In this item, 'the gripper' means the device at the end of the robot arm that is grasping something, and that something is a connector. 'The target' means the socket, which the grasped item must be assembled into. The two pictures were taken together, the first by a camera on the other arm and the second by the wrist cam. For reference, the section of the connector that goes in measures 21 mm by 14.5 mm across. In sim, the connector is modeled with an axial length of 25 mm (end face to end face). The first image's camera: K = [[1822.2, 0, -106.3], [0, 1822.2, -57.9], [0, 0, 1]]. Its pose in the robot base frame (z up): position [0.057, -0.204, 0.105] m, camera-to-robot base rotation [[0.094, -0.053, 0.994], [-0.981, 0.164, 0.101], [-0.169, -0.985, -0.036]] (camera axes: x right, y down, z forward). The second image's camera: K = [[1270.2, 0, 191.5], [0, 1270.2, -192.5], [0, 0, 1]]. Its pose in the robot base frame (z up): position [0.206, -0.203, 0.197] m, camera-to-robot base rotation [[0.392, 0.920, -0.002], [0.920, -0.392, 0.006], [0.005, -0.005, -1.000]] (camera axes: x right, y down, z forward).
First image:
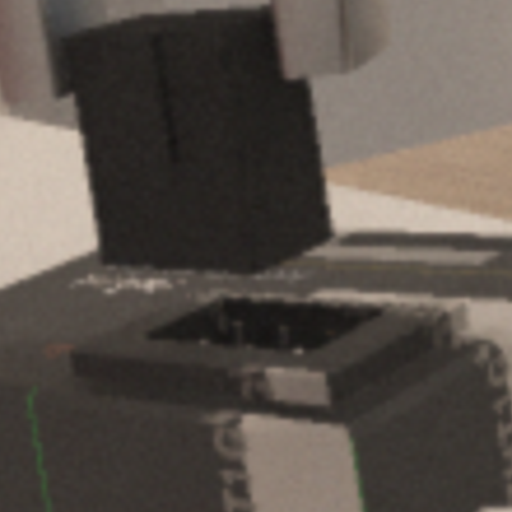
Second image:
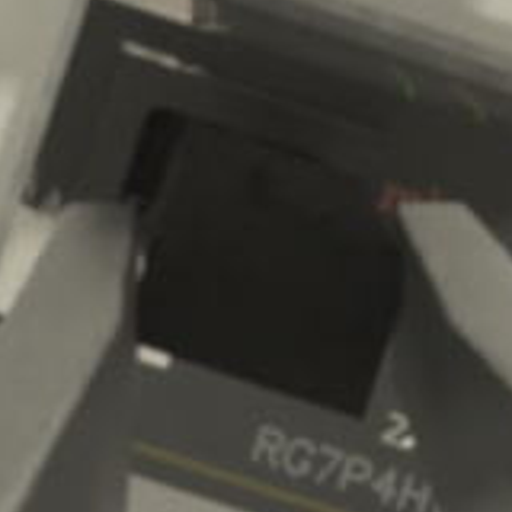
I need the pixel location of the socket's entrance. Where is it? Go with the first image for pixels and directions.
[263, 323]

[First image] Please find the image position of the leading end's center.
[216, 252]

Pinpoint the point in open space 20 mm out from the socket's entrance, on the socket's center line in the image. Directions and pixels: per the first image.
[232, 134]

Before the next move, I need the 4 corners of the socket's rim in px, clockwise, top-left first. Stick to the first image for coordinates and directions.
[137, 337], [223, 297], [394, 308], [309, 353]

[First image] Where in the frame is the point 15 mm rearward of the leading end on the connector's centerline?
[193, 111]

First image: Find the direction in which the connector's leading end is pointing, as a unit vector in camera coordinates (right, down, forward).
[0.16, 0.99, 0.03]

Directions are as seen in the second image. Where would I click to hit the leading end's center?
[255, 211]

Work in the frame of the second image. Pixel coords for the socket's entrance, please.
[219, 195]

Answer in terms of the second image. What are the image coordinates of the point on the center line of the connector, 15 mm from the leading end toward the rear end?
[263, 261]

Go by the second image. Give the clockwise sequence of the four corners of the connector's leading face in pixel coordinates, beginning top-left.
[184, 117], [368, 178], [326, 306], [141, 244]

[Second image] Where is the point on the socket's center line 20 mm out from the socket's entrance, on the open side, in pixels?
[225, 256]

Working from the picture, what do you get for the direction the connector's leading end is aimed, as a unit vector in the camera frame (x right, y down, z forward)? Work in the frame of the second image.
[0.00, 0.00, 1.00]

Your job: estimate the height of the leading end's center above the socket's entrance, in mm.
7.9

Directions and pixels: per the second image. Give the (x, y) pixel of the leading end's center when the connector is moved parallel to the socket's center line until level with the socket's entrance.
[251, 190]

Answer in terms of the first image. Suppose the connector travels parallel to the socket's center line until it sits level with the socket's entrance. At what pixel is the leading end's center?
[228, 326]

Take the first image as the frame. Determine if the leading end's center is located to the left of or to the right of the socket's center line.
left

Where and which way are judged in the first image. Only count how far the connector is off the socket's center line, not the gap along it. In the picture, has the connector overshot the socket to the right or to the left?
It has overshot to the left.

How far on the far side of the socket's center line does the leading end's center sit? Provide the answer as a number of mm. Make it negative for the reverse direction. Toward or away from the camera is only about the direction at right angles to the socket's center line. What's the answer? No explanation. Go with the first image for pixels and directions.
0.7

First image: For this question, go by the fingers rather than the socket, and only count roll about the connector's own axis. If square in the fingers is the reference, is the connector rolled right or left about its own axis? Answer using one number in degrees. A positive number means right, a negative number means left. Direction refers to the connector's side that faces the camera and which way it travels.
-19
